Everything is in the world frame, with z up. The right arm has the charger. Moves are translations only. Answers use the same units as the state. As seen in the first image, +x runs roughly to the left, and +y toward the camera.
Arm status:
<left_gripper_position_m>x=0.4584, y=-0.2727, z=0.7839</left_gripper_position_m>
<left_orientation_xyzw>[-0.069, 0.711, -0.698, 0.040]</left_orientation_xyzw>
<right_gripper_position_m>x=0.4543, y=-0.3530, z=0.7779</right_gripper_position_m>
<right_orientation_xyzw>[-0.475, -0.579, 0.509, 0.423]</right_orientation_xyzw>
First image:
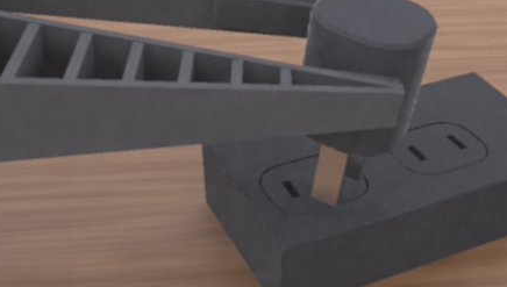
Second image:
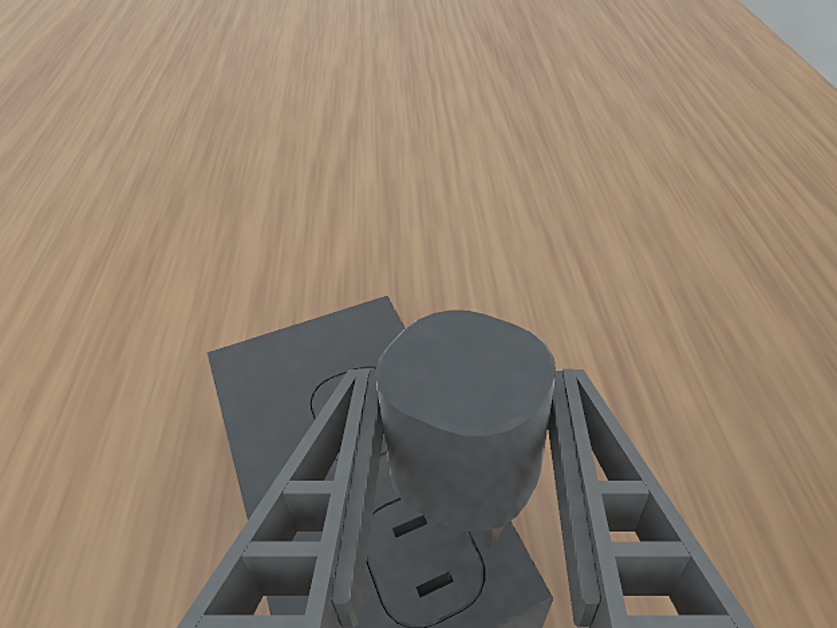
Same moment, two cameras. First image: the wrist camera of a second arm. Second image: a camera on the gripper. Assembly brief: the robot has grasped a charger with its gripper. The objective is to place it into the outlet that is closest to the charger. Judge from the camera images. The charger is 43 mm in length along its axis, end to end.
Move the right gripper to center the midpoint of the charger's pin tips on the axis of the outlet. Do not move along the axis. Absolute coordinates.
x=0.4605, y=-0.3606, z=0.7779
